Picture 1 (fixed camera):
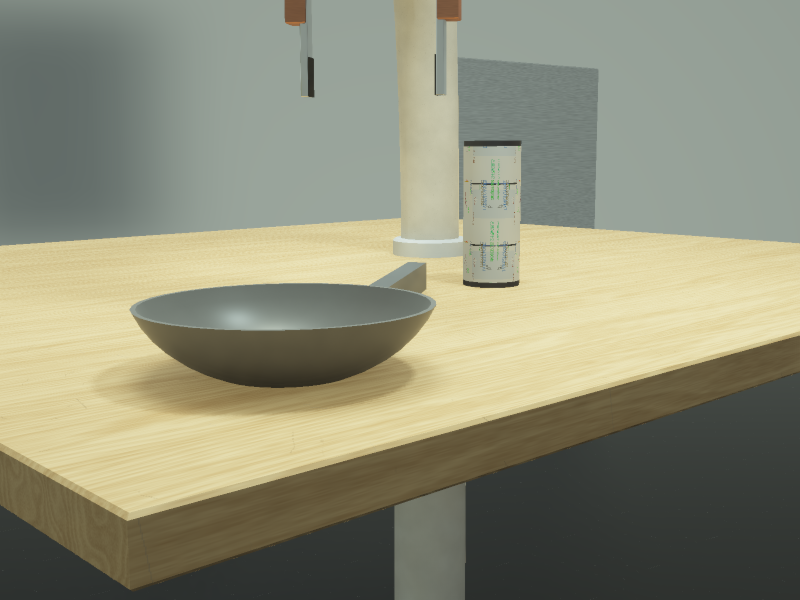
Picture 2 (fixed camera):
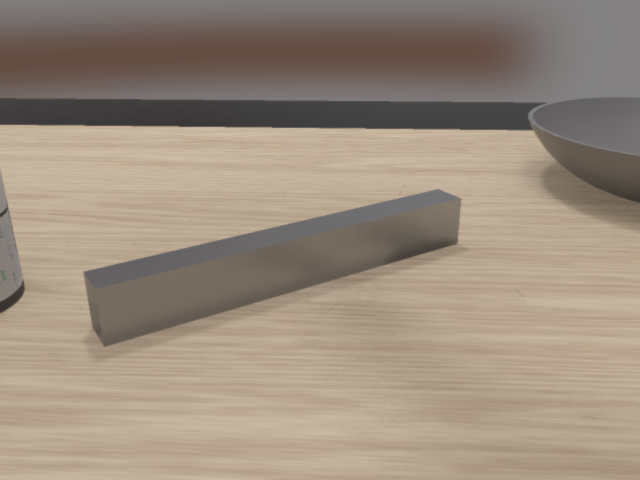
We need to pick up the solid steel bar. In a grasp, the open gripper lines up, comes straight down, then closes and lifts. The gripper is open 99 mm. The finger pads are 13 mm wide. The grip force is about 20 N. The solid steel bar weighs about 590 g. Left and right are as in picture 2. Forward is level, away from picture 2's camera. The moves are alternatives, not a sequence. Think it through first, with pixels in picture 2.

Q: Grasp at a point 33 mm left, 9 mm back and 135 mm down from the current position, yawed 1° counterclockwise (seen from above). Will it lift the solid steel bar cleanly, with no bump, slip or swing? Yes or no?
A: Open fingertips: (242, 184) and (364, 255)
Their height above the table: 33 mm
Way in: clear.
Between the pads: nothing. They close 9 mm short of it.
Answer: No

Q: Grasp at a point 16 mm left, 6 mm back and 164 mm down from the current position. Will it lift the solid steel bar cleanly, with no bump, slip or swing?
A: Open fingertips: (281, 236) and (402, 320)
Their height above the table: 3 mm
Way in: clear.
The fingers overlap it by 21 mm from their tips.
Width at the pads: 17 mm
Once gripped, the pads press on it head-on.
Weight: about 590 g
Center of mass: (297, 255), 14 mm horizontally from the middle of where it's gripped
The pads can hold that.
Answer: Yes.

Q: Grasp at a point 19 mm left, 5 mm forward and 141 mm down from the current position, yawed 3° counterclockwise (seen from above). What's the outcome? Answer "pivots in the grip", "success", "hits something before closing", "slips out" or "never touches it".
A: Open fingertips: (272, 188) and (400, 254)
Their height above the table: 27 mm
Way in: clear.
Between the pads: nothing. They close 2 mm short of it.
Answer: never touches it
